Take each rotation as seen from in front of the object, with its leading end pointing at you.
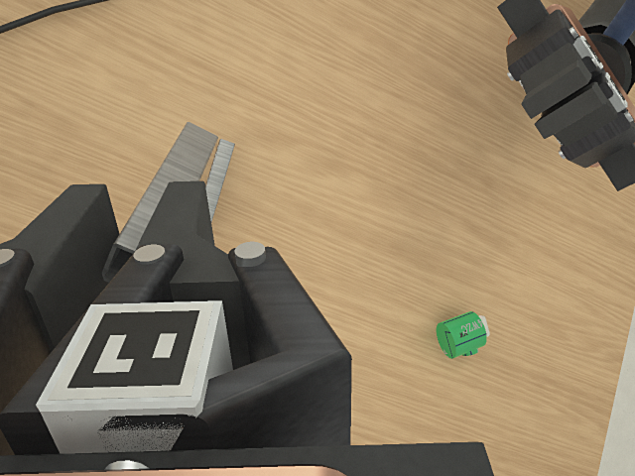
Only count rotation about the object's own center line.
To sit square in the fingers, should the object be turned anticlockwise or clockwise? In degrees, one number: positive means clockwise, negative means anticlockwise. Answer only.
+30
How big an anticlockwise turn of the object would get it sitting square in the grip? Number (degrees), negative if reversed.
-30
